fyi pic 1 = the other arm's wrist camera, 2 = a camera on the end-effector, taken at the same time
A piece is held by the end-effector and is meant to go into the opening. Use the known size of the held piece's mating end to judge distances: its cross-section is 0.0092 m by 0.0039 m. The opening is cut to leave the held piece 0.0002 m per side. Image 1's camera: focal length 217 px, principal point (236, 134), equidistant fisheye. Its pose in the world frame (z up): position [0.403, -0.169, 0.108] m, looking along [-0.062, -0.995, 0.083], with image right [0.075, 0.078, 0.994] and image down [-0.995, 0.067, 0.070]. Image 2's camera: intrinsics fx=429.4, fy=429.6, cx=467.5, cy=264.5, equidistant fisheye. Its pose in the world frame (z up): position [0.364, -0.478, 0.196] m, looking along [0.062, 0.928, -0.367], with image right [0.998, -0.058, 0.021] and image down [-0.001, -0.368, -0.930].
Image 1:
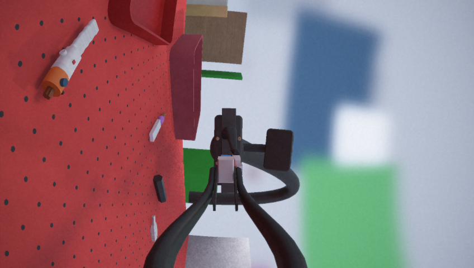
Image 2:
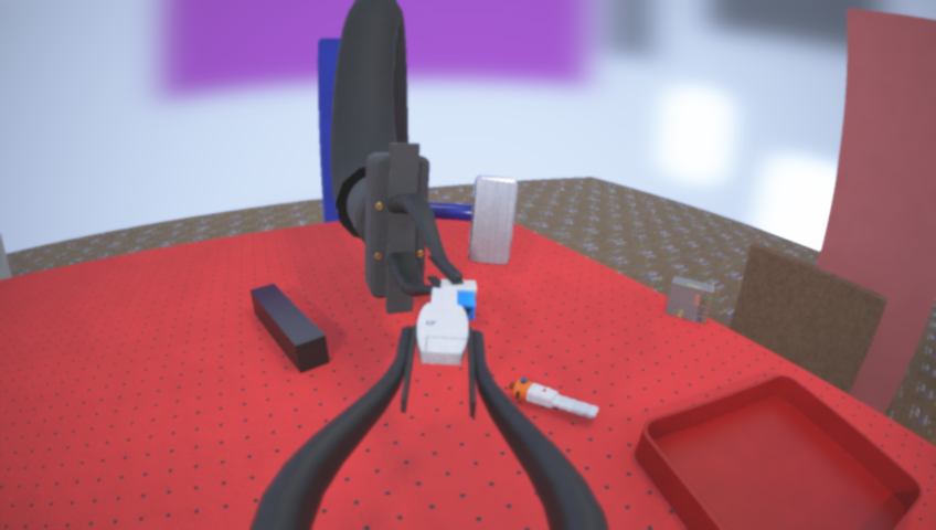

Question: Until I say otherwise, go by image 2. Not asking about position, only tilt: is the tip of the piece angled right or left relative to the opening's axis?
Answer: right
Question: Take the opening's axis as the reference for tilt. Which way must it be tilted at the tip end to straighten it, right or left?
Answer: left
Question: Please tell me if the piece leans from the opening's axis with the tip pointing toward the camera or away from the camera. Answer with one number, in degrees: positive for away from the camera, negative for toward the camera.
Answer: -4
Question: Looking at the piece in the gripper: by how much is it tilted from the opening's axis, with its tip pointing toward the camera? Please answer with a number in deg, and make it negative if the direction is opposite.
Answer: 4
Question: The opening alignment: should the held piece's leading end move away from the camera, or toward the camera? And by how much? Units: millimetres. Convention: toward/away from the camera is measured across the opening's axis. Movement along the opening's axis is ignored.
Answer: away, 11.6 mm
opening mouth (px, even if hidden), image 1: (225, 163)
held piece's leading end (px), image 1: (240, 171)
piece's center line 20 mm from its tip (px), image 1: (236, 166)
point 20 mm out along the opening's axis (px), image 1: (225, 158)
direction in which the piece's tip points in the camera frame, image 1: [0.12, 0.04, -0.99]
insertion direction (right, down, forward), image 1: [0.05, 0.07, -1.00]
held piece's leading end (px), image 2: (444, 292)
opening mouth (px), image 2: (459, 312)
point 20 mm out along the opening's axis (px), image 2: (462, 336)
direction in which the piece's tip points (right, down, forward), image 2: [-0.03, -0.40, 0.92]
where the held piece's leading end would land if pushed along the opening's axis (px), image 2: (444, 287)
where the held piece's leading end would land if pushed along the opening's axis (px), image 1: (240, 172)
